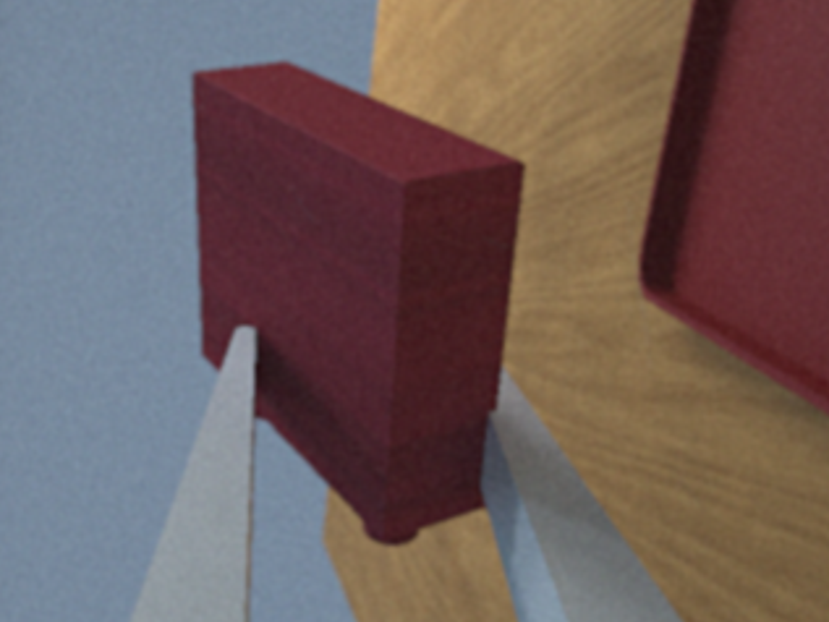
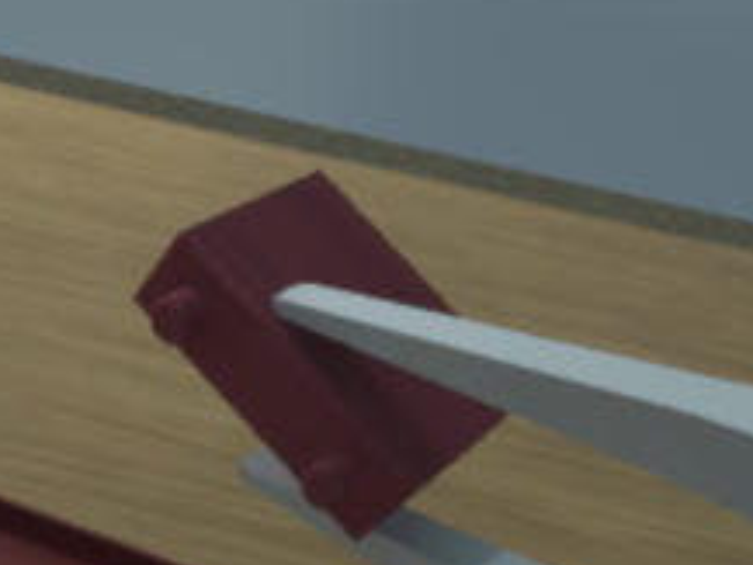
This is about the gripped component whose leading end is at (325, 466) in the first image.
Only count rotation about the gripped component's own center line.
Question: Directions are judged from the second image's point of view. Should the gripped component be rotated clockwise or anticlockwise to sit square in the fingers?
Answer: Anticlockwise
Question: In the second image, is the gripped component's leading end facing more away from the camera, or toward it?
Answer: Toward
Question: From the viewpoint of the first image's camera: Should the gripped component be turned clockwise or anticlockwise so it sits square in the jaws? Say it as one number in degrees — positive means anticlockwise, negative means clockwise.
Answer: -27.0
